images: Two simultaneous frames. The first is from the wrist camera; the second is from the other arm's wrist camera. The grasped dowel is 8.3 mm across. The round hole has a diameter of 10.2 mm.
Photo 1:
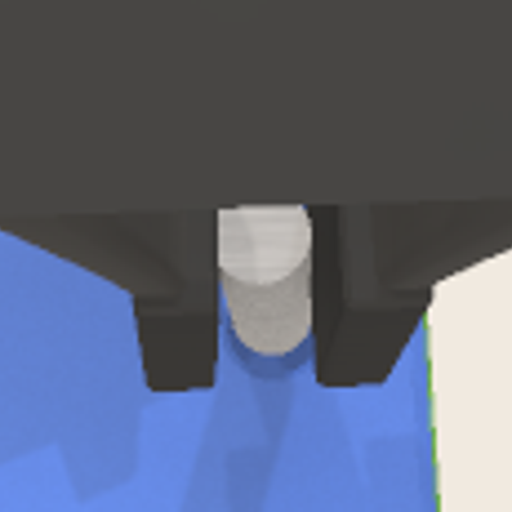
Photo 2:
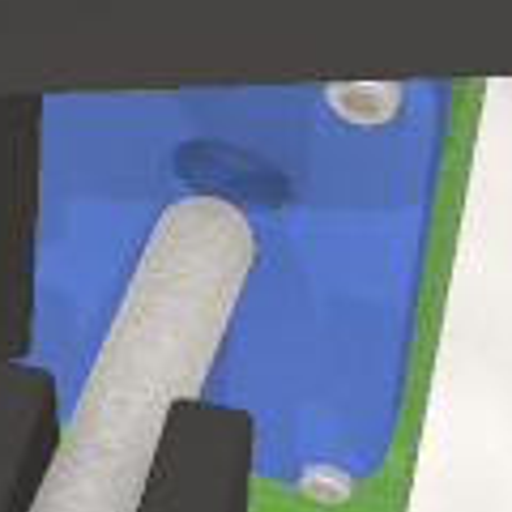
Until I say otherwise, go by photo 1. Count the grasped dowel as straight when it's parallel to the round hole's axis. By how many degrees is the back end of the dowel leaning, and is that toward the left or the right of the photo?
2°, toward the left.

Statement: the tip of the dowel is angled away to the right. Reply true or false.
true

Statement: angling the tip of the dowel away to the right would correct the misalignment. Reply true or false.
false

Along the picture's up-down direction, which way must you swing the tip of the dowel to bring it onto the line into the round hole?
Upward
